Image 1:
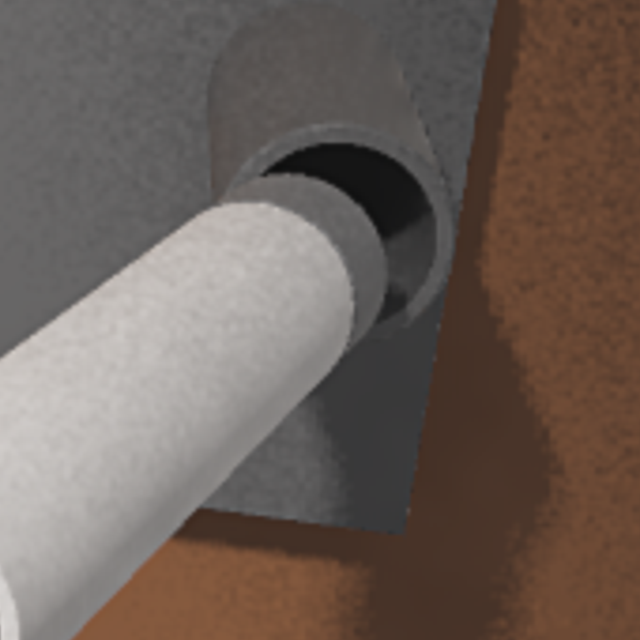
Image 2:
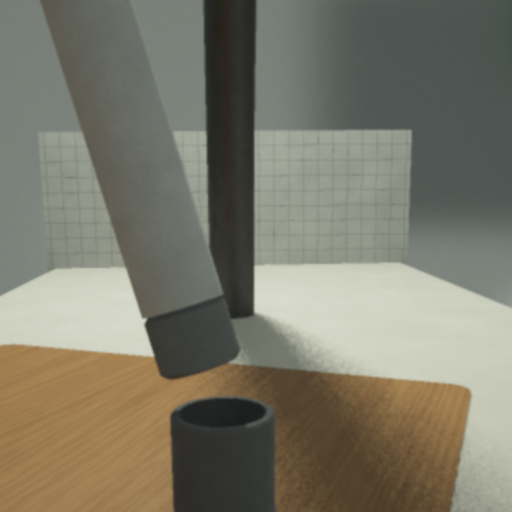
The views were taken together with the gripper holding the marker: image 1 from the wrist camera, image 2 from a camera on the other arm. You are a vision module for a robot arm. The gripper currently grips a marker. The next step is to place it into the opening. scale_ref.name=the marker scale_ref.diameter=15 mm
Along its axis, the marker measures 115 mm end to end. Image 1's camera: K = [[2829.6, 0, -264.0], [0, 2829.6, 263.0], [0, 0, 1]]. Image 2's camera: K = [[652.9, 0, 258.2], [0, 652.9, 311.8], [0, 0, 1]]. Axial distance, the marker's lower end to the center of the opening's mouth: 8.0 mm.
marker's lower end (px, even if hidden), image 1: [293, 266]
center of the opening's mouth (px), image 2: [222, 411]
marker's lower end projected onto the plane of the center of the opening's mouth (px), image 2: [203, 410]
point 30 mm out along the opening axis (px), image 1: [360, 352]
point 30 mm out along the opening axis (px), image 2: [219, 245]
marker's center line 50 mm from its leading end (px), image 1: [81, 450]
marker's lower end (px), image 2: [202, 367]
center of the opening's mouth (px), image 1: [335, 238]
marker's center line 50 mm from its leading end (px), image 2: [116, 94]
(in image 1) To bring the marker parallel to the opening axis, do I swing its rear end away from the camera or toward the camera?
away
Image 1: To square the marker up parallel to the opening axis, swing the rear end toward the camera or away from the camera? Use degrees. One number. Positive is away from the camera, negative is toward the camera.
+5
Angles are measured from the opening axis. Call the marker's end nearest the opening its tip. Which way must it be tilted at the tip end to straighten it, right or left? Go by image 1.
left
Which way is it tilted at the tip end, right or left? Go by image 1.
right
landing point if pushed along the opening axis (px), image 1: [288, 239]
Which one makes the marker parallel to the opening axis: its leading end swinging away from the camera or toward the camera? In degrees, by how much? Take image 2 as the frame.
away, 8°
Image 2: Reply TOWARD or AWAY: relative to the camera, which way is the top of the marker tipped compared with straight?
AWAY
